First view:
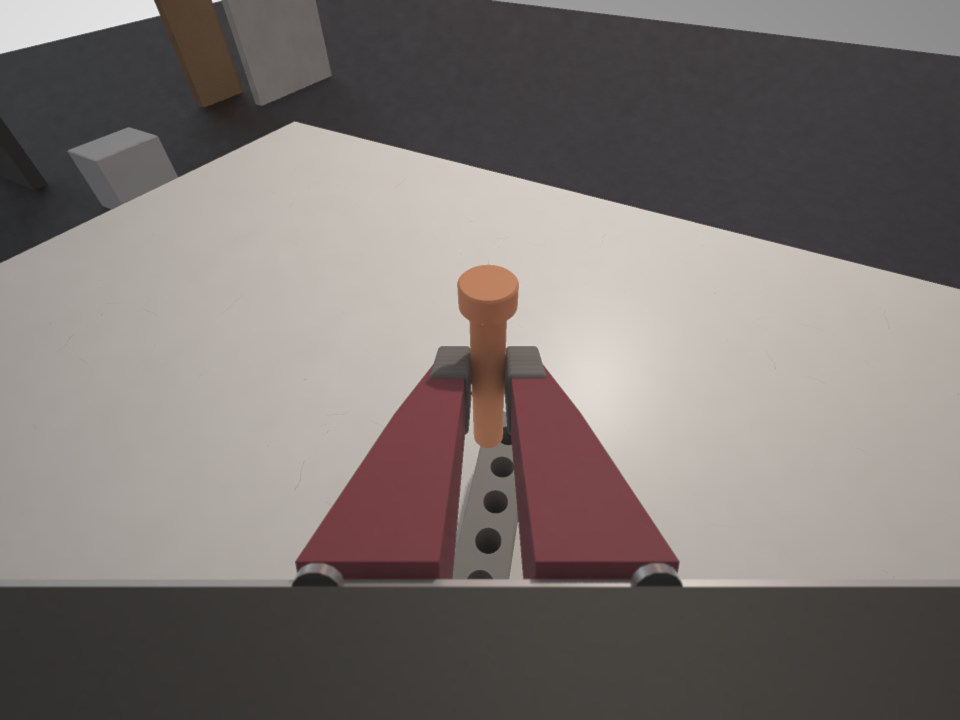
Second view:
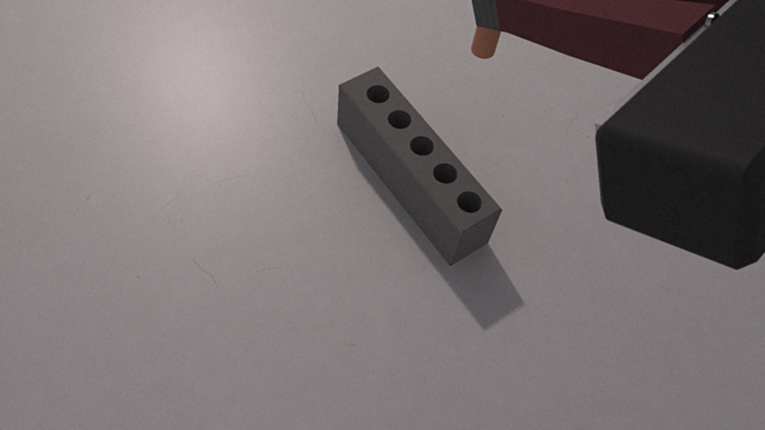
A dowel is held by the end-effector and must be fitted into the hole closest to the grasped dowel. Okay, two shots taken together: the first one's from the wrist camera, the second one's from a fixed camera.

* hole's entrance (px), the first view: (488, 540)
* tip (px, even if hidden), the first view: (488, 437)
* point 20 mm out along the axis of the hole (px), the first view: (488, 521)
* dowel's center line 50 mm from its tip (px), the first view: (488, 323)
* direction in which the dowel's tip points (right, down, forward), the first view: [0.00, 0.68, 0.73]
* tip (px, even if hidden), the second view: (482, 51)
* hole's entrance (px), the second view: (445, 173)
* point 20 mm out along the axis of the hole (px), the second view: (452, 149)
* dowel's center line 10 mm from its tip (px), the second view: (487, 32)
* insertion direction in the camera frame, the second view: [-0.08, 0.51, 0.86]
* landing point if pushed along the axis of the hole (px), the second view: (447, 175)
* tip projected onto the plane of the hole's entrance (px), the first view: (488, 543)
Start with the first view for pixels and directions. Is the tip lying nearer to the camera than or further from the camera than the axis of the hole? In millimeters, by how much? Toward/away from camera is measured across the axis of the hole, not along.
nearer, 1.3 mm
